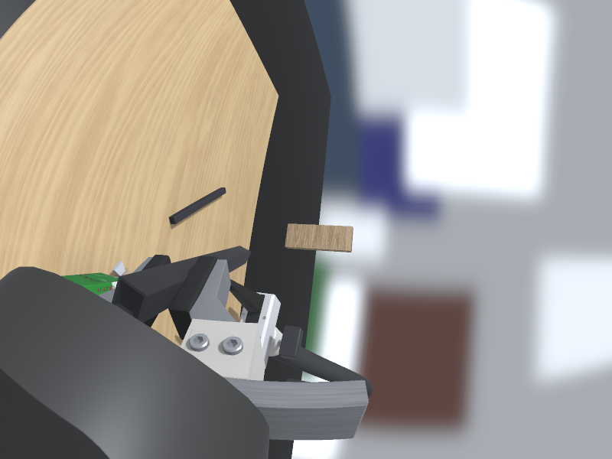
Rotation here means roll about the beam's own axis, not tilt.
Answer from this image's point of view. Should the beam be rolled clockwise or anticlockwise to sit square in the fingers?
Anticlockwise

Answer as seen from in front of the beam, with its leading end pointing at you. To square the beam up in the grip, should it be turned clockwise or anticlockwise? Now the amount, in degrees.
Clockwise, 27 deg

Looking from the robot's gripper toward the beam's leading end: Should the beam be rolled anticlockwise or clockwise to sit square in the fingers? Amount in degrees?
Anticlockwise, 27 deg
